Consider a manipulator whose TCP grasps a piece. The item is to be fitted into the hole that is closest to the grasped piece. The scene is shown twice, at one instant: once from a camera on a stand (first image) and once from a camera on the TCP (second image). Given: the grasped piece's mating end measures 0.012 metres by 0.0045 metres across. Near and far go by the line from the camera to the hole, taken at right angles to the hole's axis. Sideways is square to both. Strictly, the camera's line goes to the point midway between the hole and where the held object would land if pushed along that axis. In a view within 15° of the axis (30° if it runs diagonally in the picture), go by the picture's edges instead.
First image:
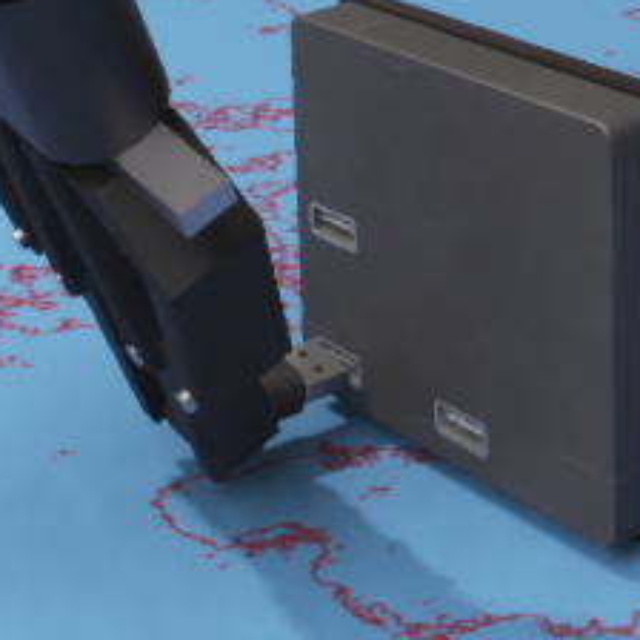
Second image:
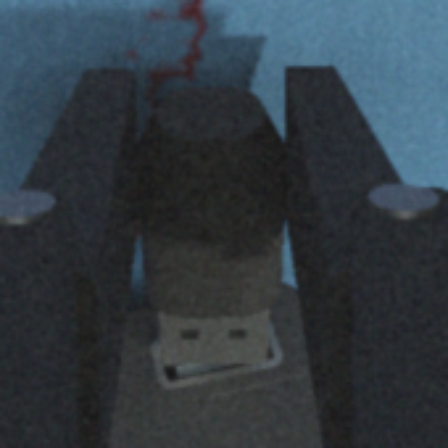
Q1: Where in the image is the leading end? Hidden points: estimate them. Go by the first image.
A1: (331, 362)
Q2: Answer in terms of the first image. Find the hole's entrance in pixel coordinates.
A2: (338, 362)
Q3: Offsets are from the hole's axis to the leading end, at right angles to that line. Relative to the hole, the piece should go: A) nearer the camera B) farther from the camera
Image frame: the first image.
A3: B
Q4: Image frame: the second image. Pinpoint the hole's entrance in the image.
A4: (216, 352)
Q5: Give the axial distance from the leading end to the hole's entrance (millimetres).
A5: 1.9
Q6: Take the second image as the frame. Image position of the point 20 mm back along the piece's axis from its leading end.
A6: (212, 232)
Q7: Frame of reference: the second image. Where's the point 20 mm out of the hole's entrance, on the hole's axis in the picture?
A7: (214, 238)
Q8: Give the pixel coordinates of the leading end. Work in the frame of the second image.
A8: (214, 348)
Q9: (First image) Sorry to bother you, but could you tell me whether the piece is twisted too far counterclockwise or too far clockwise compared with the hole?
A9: Clockwise
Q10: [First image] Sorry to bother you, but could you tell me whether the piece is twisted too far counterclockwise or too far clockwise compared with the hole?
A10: Clockwise
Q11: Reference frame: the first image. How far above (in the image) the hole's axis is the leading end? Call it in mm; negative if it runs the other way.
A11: 0.4
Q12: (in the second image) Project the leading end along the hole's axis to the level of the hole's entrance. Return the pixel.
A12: (214, 358)
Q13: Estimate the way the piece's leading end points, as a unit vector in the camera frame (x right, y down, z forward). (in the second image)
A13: [0.01, 0.78, 0.63]
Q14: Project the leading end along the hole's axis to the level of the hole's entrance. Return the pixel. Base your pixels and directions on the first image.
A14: (339, 359)
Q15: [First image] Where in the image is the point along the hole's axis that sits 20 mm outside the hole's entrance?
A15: (258, 391)
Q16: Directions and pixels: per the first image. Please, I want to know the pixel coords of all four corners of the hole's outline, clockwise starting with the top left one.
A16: (317, 339), (357, 361), (358, 385), (318, 363)
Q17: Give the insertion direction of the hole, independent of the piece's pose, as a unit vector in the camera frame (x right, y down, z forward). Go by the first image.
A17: [0.83, -0.16, 0.54]
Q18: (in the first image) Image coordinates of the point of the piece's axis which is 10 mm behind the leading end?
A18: (292, 377)
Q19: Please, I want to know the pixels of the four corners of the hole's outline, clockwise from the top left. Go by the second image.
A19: (157, 345), (263, 322), (275, 359), (167, 383)
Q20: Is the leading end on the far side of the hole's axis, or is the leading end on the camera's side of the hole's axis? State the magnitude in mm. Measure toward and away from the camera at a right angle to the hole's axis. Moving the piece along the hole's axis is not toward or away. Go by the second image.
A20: 0.8 mm to the camera's side
